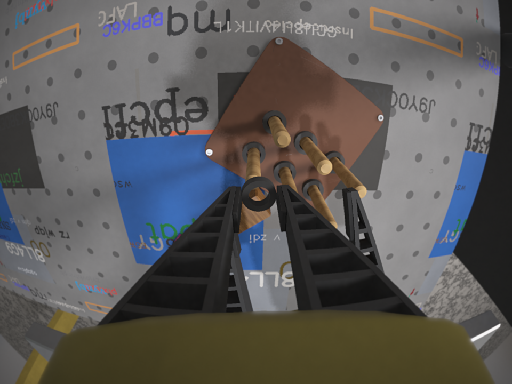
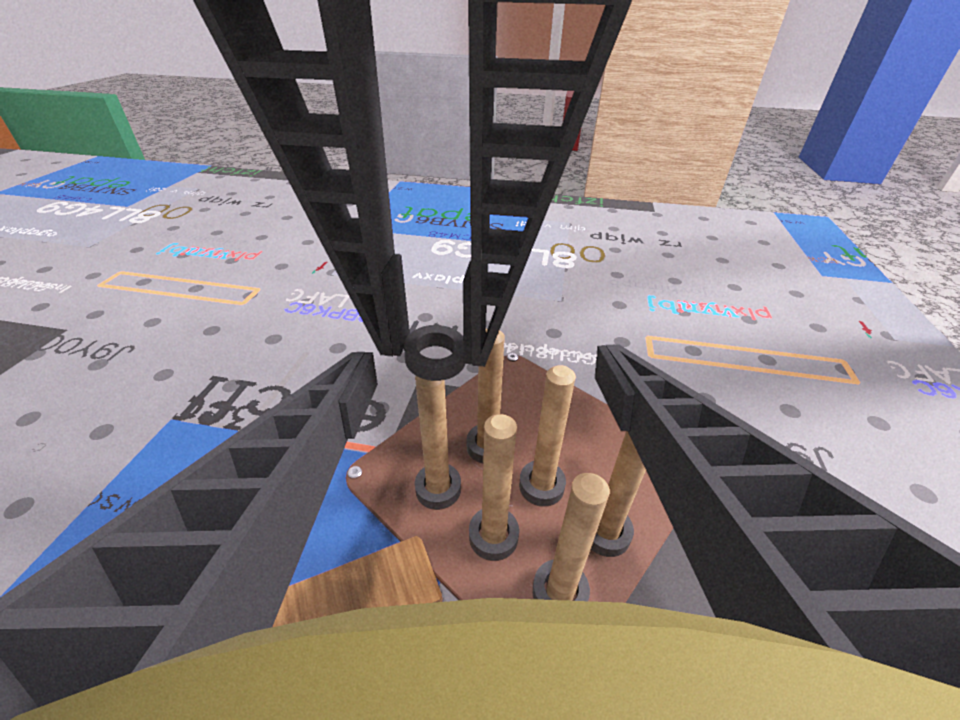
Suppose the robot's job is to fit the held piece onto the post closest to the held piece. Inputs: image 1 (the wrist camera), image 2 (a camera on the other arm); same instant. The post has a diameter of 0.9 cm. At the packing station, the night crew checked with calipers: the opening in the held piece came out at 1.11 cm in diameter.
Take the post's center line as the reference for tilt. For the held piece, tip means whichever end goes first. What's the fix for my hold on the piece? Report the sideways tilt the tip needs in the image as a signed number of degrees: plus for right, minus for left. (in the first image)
5°
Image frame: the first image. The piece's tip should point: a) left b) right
b
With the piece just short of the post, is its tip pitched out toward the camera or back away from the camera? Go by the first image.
Out toward the camera
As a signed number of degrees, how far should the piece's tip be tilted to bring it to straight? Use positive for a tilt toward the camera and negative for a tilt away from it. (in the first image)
-3°
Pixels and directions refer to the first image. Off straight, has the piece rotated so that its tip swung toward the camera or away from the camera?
Toward the camera
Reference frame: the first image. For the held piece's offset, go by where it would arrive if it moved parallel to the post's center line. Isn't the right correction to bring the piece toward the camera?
Yes
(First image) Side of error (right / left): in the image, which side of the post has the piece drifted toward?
Right
